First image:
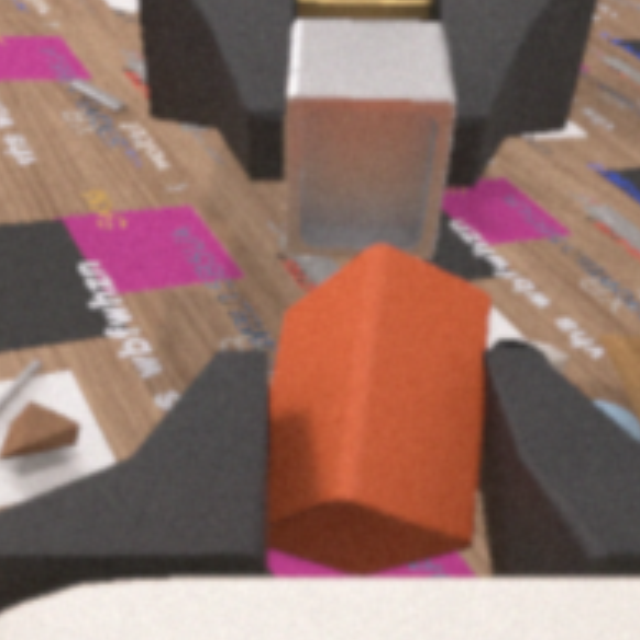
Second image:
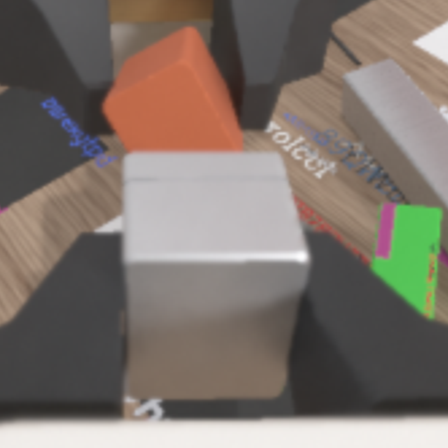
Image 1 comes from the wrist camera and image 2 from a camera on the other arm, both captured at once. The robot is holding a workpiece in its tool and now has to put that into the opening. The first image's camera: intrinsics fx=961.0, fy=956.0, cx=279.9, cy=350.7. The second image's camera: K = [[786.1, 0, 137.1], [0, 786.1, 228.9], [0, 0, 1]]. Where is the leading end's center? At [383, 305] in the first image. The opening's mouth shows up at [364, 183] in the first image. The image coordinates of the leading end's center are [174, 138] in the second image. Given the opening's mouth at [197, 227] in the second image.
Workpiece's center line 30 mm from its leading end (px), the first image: [356, 508]
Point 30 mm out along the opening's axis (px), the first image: [367, 312]
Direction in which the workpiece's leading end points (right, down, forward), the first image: [0.16, -0.87, 0.46]
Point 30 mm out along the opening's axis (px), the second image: [185, 127]
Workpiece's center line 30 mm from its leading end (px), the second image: [181, 96]
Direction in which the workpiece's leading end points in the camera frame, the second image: [-0.10, 0.42, -0.90]
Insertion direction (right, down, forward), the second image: [0.02, 0.66, -0.75]
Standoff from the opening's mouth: 27.5 mm
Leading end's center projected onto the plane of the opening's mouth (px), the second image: [183, 231]
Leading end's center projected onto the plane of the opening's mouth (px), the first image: [379, 188]
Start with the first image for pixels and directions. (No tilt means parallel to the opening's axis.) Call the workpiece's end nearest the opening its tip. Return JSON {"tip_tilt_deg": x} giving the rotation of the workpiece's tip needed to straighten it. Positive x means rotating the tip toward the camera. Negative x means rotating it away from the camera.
{"tip_tilt_deg": -16}
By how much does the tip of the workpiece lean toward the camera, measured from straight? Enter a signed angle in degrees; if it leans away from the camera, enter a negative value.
16°
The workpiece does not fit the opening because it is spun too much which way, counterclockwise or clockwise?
clockwise
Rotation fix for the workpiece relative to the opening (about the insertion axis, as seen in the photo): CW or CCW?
CCW
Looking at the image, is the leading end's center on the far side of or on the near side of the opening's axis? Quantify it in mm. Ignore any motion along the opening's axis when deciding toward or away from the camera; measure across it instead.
Far side, 1.1 mm
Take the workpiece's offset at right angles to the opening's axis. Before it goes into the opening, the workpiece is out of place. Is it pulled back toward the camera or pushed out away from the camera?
Pushed out
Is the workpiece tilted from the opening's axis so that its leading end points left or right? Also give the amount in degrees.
Right, 8 degrees
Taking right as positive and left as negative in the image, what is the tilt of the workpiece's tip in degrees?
8°
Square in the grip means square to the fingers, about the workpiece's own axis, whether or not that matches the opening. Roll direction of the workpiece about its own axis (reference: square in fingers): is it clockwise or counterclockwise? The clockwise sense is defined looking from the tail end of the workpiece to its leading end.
Clockwise
